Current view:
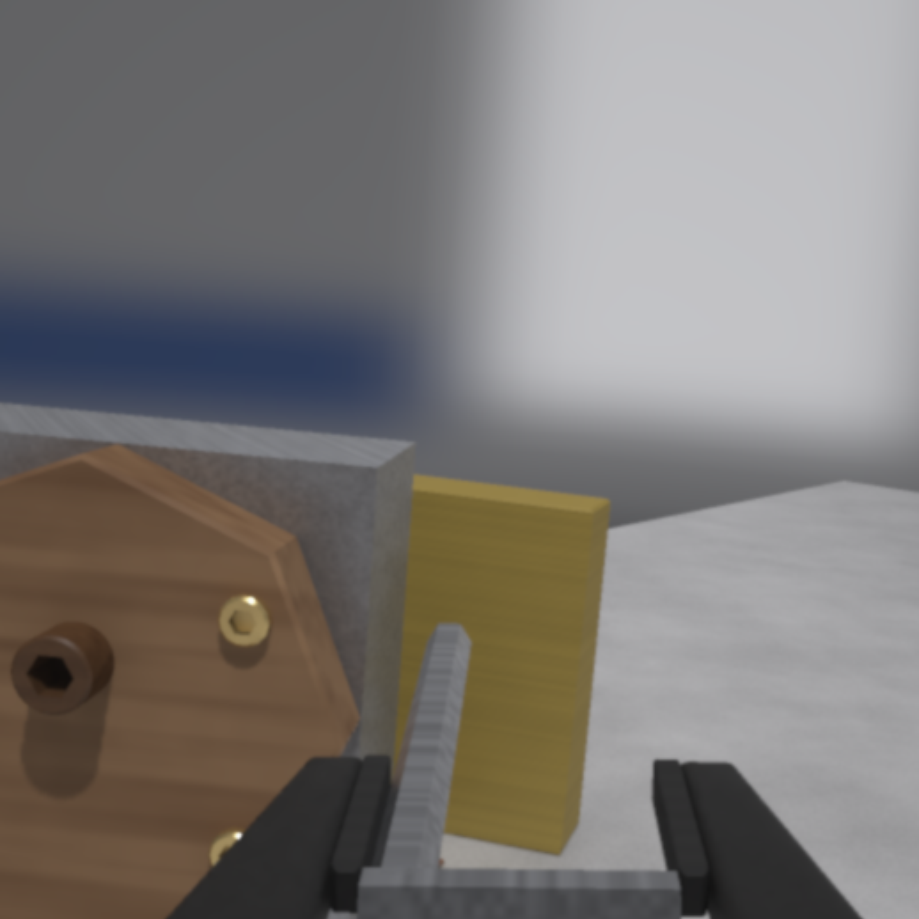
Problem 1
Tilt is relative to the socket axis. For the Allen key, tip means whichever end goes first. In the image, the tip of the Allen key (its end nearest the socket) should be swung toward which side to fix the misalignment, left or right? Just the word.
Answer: right

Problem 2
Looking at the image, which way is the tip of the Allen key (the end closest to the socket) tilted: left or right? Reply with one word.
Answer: left

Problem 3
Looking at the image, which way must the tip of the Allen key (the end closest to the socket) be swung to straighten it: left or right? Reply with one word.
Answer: right

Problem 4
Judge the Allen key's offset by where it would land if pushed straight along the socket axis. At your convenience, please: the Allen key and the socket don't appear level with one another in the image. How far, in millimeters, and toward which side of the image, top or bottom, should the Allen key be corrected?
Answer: Toward the bottom, 5.1 mm

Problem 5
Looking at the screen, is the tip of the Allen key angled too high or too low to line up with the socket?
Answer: Too high

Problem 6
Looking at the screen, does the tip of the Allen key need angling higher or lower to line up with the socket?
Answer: Lower

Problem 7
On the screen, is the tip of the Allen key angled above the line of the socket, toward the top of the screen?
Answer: Yes

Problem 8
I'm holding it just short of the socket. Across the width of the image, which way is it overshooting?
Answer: To the right.

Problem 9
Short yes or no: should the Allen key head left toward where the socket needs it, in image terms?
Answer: Yes

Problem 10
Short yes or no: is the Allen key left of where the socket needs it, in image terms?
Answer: No

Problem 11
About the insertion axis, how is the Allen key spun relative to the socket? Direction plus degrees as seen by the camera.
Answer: CCW 4°

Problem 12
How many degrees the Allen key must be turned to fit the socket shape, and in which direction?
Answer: 4° clockwise

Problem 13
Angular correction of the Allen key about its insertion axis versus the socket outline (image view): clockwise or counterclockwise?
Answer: clockwise
